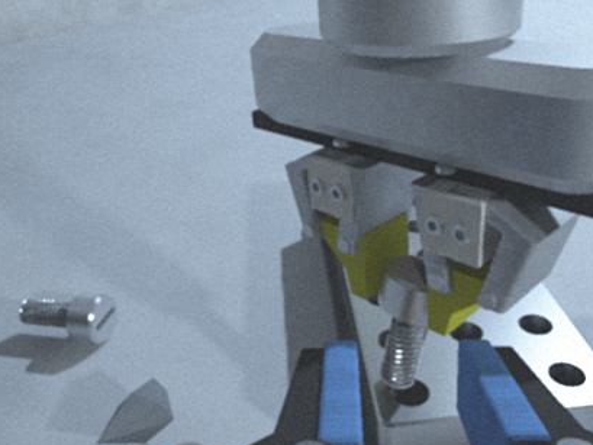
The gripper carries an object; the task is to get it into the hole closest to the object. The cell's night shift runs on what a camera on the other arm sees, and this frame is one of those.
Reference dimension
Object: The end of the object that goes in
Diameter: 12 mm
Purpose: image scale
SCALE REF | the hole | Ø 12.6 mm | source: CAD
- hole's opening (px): (410, 392)
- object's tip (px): (396, 377)
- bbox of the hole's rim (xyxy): [390, 378, 430, 407]
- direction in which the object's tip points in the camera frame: [-0.16, 0.90, 0.40]
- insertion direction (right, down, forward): [0.04, 0.86, 0.50]
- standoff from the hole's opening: 2.7 mm
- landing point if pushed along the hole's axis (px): (396, 383)
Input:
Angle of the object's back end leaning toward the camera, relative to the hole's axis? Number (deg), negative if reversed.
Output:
-7
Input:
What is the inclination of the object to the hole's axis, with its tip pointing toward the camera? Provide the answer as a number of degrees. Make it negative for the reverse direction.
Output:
7
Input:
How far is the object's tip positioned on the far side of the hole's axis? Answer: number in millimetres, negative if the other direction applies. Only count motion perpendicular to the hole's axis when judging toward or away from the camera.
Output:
3.5
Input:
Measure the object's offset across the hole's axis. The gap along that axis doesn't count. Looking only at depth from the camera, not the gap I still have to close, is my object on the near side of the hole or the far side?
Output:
It's on the far side.
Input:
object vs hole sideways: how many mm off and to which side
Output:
4.6 mm, left
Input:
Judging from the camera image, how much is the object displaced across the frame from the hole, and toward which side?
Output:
4.6 mm toward the left
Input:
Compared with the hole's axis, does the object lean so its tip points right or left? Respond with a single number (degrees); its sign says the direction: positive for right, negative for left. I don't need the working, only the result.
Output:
-11
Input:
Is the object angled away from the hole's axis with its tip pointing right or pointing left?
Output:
left
